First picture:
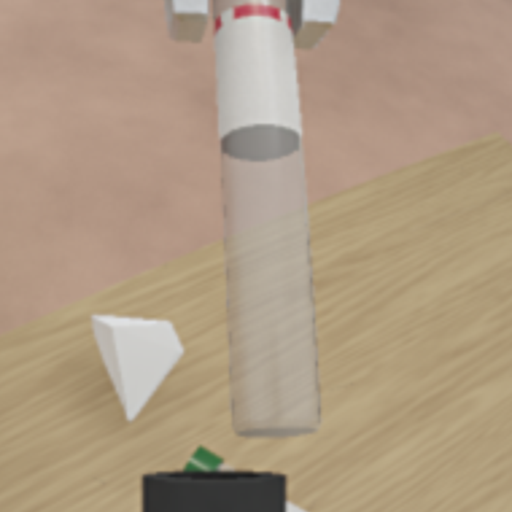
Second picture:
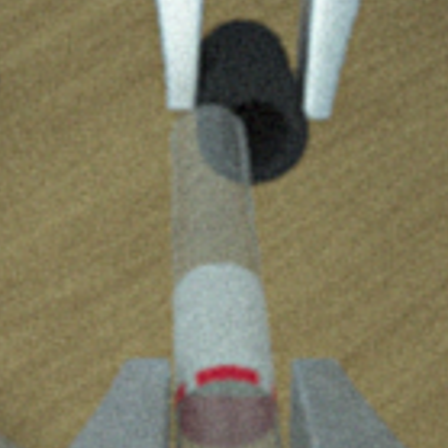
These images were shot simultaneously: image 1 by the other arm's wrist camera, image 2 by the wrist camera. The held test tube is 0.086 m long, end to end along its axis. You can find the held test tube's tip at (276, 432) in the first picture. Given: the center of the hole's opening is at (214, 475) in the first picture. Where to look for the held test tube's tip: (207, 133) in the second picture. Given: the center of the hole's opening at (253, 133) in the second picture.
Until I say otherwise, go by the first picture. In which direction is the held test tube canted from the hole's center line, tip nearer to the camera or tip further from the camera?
nearer
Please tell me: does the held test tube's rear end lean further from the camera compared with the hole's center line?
yes
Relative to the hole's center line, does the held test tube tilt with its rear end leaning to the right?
no
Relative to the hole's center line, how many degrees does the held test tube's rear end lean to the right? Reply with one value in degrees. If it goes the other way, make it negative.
-2
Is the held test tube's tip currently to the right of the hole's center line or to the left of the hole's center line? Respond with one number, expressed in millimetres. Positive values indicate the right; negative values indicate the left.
8.4
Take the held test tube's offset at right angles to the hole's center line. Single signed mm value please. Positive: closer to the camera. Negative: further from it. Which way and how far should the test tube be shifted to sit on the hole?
-1.3
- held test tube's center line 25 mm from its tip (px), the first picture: (267, 255)
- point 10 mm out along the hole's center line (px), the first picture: (214, 401)
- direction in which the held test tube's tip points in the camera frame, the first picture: [0.03, 0.99, -0.17]
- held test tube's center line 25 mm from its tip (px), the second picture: (213, 221)
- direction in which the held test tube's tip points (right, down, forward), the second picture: [-0.01, -0.56, 0.83]
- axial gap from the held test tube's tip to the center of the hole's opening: 5.8 mm
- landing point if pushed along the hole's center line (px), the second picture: (206, 121)
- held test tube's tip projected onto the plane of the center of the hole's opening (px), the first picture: (276, 476)
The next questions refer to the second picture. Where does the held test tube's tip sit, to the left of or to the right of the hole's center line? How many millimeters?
left, 7.8 mm
